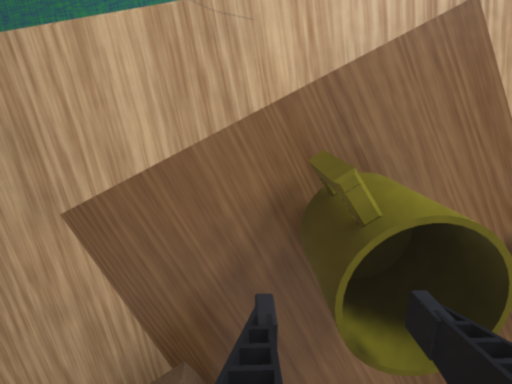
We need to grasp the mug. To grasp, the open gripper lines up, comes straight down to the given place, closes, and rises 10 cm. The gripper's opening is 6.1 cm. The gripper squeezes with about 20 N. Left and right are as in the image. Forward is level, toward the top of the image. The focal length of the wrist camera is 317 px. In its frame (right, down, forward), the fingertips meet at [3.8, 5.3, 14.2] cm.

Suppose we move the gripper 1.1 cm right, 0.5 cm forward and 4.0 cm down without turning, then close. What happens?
It's held firmly, and lifts cleanly.
